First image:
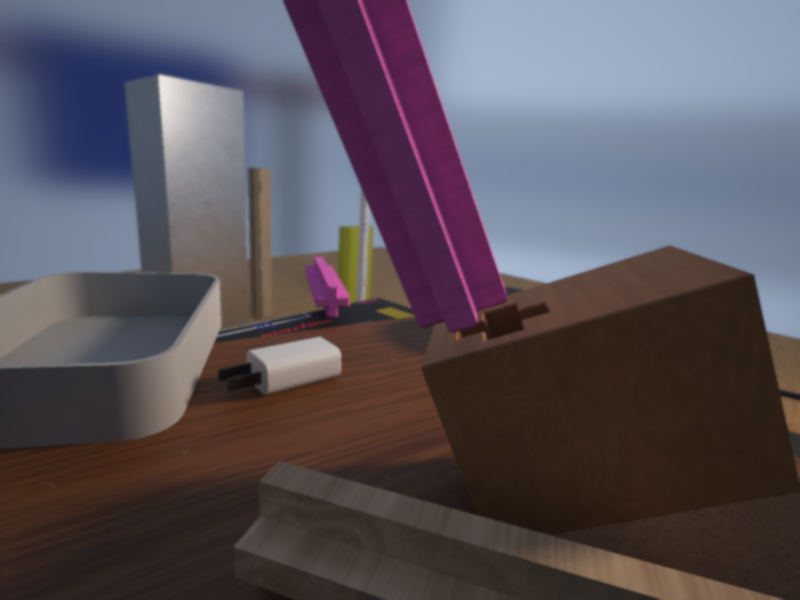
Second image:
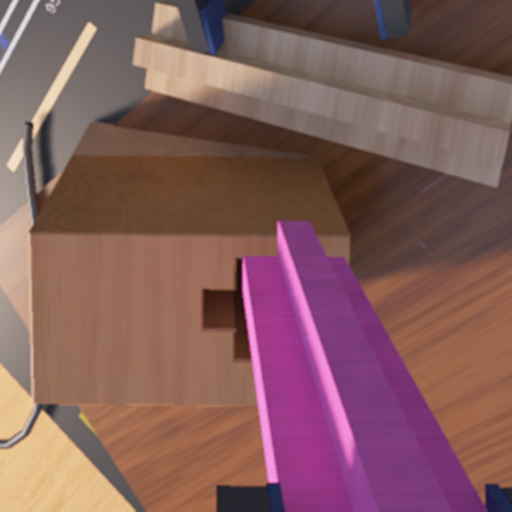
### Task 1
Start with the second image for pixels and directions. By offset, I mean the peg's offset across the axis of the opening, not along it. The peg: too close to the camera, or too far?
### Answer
Too close
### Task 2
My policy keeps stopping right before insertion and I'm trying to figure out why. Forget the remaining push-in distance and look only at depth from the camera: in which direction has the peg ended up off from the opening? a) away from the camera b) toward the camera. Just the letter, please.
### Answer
b
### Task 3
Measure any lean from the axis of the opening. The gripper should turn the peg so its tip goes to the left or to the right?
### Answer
So the tip goes to the right.
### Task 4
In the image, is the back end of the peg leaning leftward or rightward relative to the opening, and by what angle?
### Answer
Rightward, 2°
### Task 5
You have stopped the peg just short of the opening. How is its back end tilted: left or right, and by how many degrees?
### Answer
Right, 2°
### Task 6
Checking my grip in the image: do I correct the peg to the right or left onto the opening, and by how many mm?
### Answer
Left, 11 mm
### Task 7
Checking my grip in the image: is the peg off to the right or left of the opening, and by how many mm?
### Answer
Right, 11 mm
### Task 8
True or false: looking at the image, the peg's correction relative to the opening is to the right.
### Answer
False
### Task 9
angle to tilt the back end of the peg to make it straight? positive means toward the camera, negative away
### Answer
-8°
